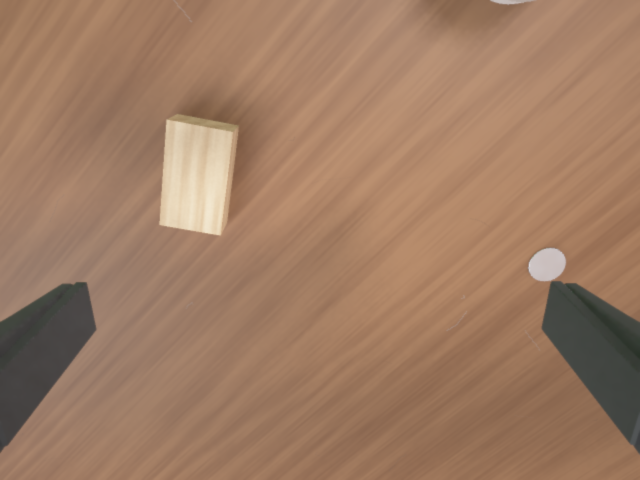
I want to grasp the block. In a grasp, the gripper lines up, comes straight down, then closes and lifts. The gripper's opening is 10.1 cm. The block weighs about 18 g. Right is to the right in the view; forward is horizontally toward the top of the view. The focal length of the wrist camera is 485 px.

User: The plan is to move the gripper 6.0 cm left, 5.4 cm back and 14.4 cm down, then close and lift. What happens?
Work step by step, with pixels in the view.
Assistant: Open fingertips: [113, 257] and [300, 256]
Their height above the table: 0.9 cm
Way in: clear.
Between the pads: nothing. They close 1.0 cm to the side of it.
Answer: The fingers miss it, and close on air.
